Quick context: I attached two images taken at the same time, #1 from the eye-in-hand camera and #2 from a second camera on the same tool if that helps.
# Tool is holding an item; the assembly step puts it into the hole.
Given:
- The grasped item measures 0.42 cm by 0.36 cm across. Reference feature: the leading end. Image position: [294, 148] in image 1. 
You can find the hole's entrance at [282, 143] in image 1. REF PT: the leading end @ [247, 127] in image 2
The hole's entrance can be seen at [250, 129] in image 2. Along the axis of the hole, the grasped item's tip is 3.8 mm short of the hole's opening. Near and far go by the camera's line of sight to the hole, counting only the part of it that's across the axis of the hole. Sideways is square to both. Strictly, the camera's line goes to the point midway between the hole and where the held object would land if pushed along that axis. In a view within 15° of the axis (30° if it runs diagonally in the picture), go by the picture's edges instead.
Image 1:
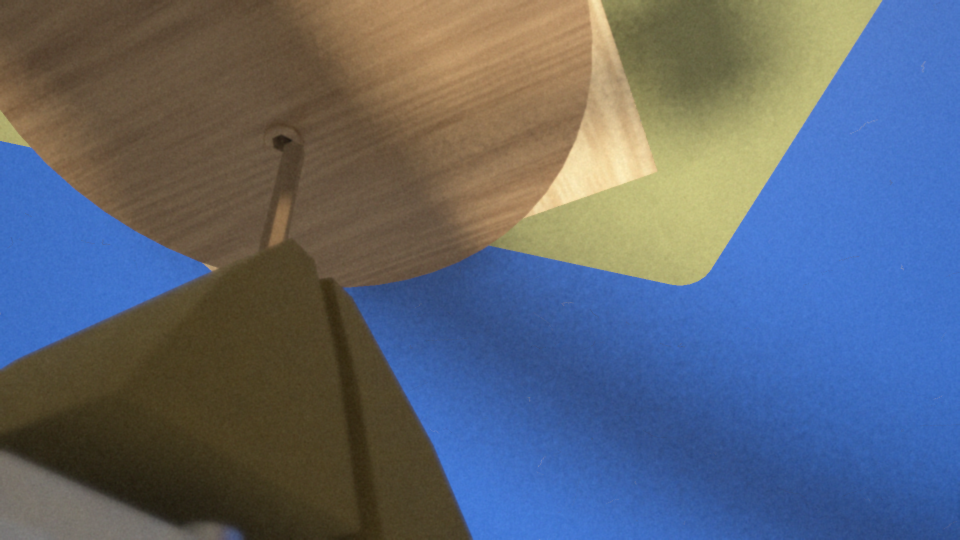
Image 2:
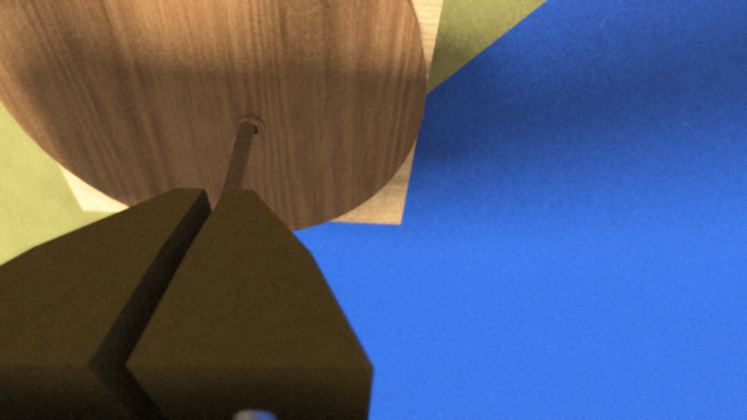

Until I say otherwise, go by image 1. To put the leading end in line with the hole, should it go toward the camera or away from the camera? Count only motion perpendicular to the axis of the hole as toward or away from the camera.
Away
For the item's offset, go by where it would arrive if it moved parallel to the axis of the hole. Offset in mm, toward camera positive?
2.8 mm
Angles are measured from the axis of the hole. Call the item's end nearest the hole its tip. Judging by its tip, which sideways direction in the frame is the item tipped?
Left
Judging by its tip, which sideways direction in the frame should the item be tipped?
Right
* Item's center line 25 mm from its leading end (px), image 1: [274, 239]
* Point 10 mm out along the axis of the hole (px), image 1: [272, 174]
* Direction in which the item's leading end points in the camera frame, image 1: [-0.06, -0.74, 0.67]
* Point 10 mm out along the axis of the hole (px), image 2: [244, 152]
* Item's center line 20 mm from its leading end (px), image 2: [235, 175]
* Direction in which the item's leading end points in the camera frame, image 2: [-0.05, -0.71, 0.71]
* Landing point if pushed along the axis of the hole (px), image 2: [249, 118]
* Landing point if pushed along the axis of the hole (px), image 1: [298, 137]
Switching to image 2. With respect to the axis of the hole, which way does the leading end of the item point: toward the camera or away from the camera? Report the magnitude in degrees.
Away, 3°
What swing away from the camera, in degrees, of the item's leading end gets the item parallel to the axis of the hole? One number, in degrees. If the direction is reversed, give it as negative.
-3
